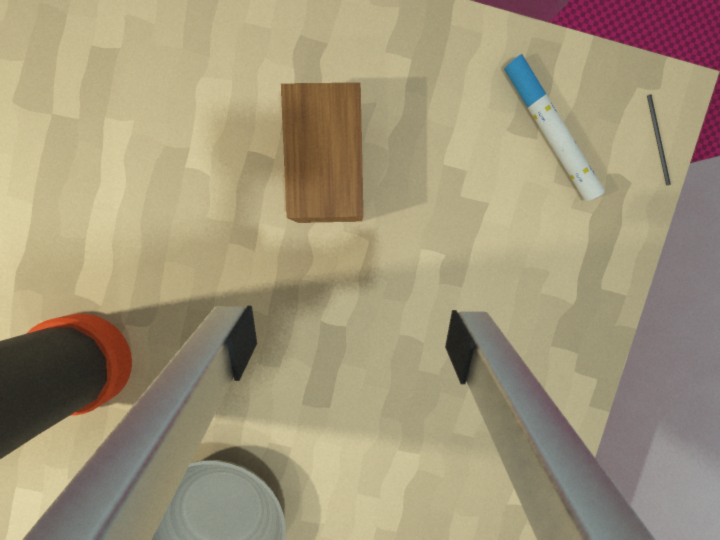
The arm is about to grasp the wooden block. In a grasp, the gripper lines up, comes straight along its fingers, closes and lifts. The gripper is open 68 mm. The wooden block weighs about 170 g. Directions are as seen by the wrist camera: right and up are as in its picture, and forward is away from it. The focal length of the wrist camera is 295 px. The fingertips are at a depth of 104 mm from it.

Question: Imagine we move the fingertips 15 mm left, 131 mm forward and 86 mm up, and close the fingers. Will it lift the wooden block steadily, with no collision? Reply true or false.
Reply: false

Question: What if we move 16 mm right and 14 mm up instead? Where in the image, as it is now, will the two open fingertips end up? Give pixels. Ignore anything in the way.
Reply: (300, 284) and (492, 288)

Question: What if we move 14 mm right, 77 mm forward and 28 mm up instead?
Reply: (323, 255) and (433, 258)

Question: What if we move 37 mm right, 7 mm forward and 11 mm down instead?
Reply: (359, 351) and (539, 354)

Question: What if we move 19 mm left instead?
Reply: (201, 324) and (395, 328)
